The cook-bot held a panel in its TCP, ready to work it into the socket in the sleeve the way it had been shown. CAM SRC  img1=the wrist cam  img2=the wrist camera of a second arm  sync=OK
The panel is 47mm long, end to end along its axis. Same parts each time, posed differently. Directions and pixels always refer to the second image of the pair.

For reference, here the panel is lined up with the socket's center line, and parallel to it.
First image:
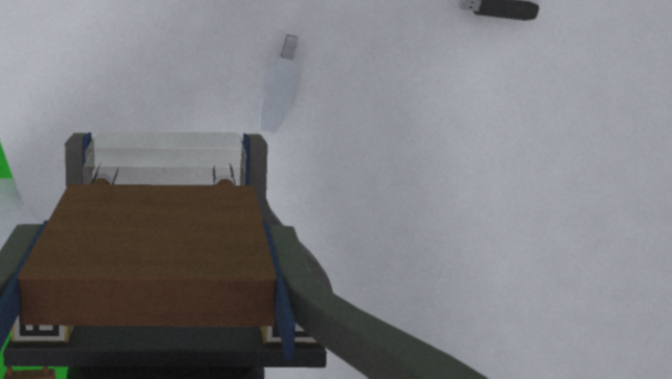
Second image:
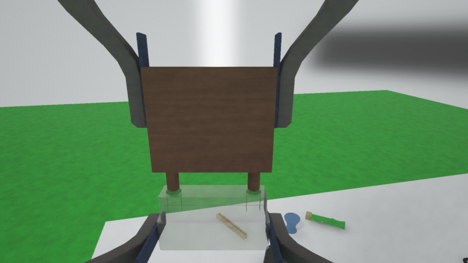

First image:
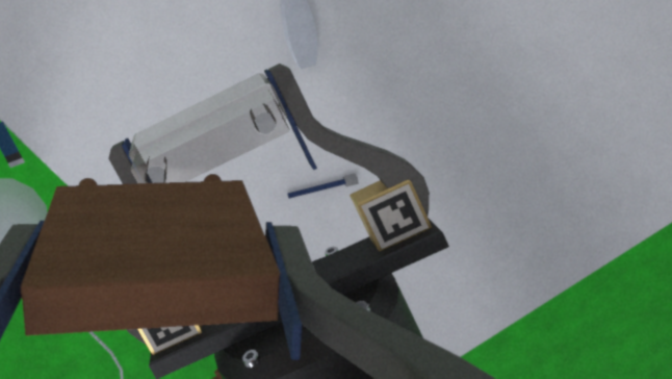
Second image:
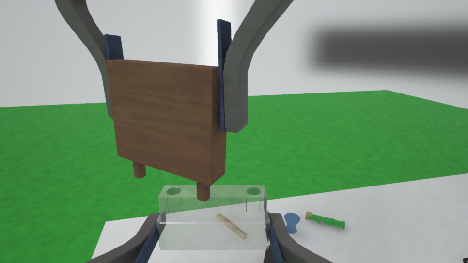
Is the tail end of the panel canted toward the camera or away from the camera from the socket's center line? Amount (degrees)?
Toward, 3°

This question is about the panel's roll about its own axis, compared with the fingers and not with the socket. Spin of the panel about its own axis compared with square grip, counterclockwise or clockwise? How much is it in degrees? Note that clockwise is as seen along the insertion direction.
0°
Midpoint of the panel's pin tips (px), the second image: (169, 186)
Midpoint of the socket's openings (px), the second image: (213, 190)
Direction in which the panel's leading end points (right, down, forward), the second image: [-0.04, 0.94, 0.34]

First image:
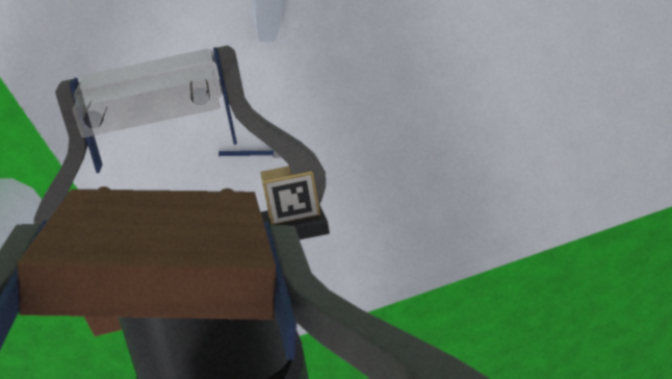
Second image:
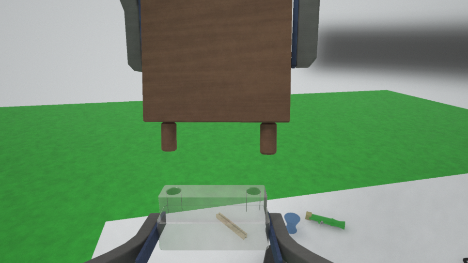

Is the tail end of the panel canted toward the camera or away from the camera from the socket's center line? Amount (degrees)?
Away, 13°

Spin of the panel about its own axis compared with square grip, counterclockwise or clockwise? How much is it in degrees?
0°
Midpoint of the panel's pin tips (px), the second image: (216, 152)
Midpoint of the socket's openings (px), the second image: (213, 190)
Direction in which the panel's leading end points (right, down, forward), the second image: [0.00, 1.00, 0.07]

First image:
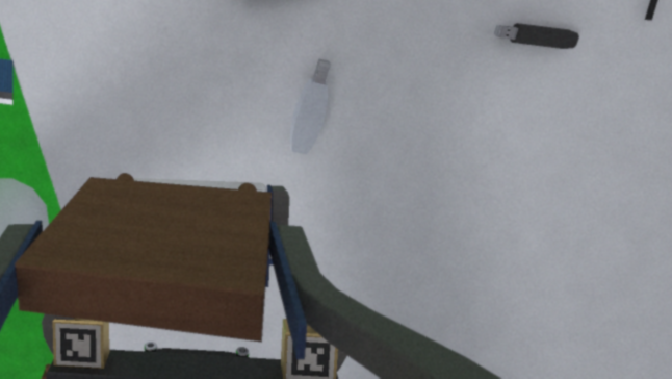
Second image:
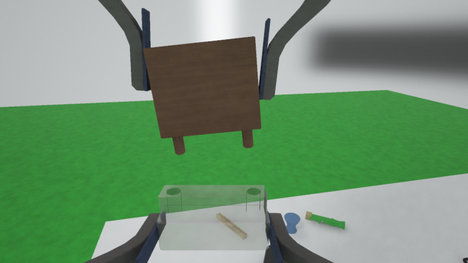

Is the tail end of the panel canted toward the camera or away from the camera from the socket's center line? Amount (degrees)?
0°

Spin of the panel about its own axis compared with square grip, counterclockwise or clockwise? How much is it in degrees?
0°
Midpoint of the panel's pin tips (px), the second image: (214, 150)
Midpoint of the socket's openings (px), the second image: (213, 190)
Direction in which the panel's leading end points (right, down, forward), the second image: [0.10, 0.95, 0.31]

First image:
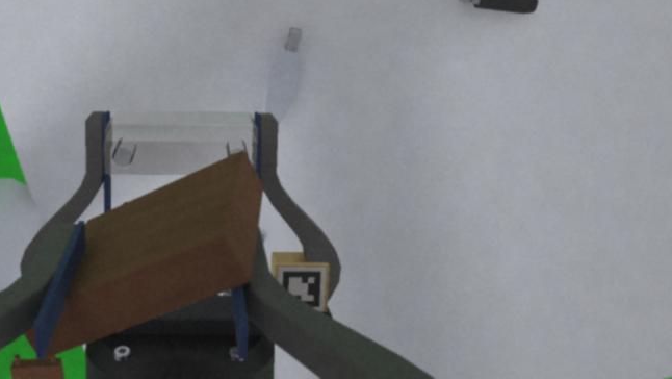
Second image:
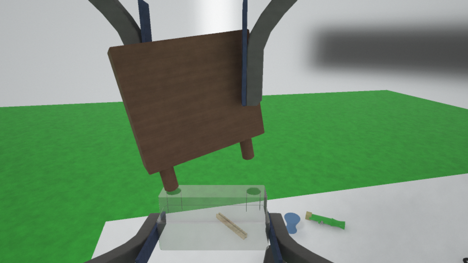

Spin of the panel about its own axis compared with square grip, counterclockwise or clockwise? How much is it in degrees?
Counterclockwise, 30°
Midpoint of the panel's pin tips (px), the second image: (213, 172)
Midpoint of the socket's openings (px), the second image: (213, 190)
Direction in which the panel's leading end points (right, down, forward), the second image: [0.18, 0.94, 0.30]
